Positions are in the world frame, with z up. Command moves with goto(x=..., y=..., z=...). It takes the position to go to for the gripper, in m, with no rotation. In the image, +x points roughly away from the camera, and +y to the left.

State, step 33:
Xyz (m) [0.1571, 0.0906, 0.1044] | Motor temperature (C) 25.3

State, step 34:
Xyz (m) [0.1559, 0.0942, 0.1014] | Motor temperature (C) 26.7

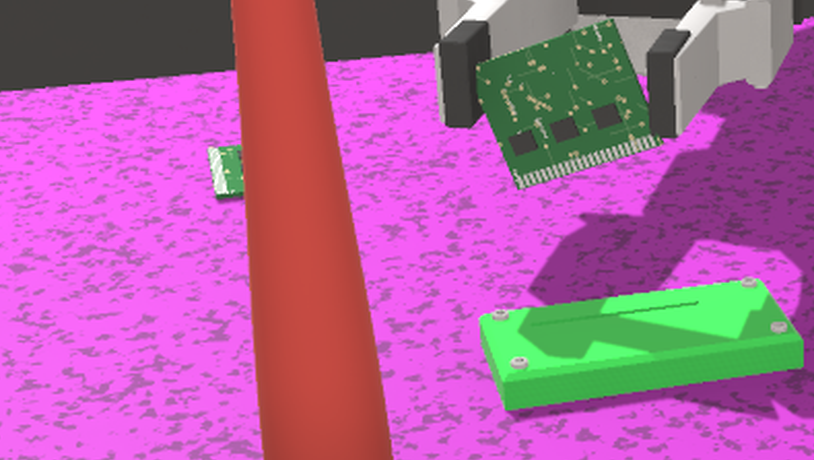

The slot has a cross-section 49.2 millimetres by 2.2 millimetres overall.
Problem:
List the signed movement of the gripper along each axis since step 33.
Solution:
[-0.0012, 0.0036, -0.0030]
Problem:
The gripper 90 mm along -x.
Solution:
goto(x=0.0659, y=0.0942, z=0.1014)
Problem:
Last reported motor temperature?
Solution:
26.7 C
